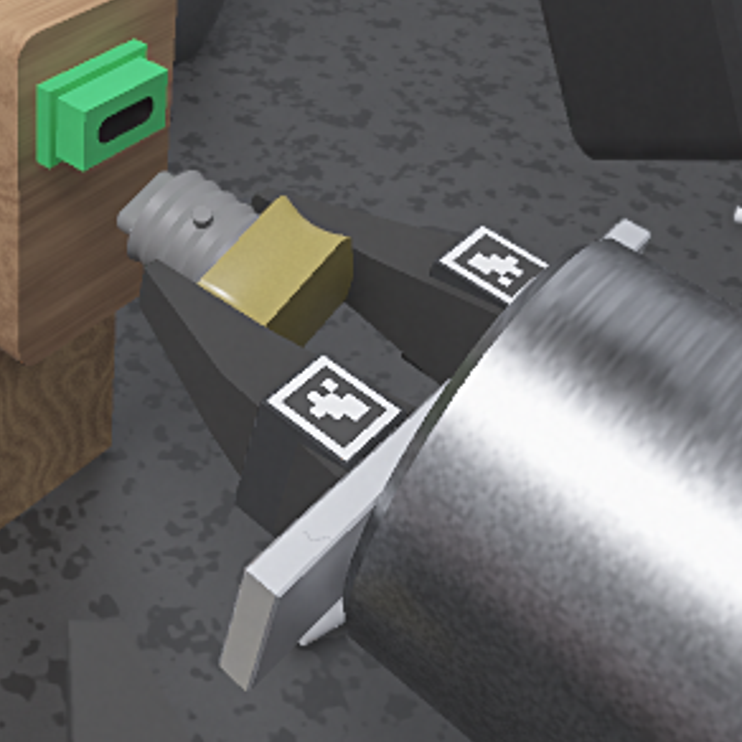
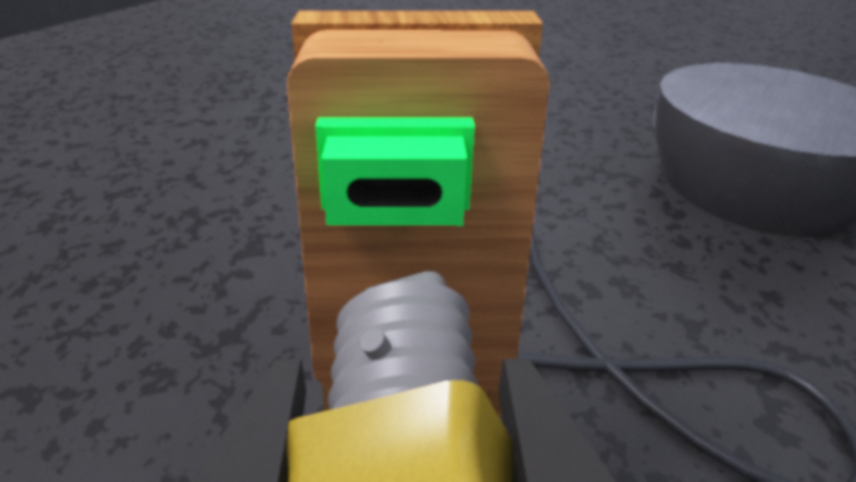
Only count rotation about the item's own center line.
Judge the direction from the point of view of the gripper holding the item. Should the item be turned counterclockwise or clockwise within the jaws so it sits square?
clockwise

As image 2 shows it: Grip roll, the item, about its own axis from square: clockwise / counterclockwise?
counterclockwise

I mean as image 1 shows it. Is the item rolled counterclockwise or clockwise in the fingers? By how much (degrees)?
23 degrees counterclockwise
